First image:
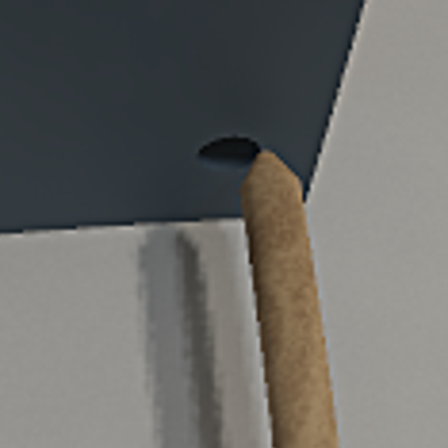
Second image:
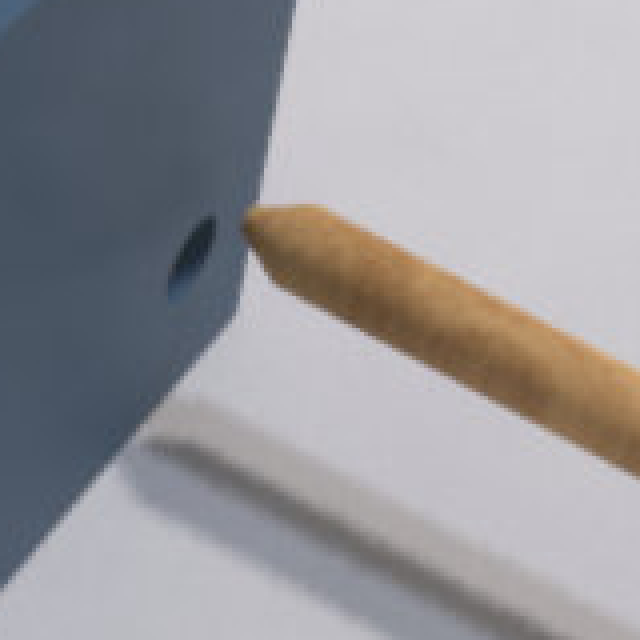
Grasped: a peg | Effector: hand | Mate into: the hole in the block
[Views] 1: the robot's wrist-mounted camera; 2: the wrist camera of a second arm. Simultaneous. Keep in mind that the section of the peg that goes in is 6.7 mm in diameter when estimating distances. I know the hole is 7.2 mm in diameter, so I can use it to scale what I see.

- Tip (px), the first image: (265, 156)
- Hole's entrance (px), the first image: (229, 154)
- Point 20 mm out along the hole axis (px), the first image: (254, 312)
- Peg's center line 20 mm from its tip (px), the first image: (289, 320)
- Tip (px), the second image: (247, 219)
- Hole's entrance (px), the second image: (191, 259)
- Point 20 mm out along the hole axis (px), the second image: (438, 383)
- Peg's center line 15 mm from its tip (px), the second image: (431, 315)
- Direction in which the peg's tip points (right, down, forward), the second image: [-0.79, -0.44, 0.42]
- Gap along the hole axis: 2 mm
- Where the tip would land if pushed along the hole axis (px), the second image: (219, 205)
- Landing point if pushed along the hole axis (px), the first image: (262, 139)
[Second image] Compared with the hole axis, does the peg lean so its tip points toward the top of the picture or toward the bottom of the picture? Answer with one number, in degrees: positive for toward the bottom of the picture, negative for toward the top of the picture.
-1
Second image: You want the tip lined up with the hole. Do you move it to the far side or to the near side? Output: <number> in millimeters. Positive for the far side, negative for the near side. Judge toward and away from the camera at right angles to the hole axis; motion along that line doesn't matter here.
0
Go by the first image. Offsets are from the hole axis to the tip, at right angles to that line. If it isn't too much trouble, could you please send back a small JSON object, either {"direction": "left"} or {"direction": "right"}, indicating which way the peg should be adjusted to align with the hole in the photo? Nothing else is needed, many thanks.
{"direction": "left"}
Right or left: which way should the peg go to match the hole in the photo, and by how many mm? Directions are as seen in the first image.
Left, 4 mm
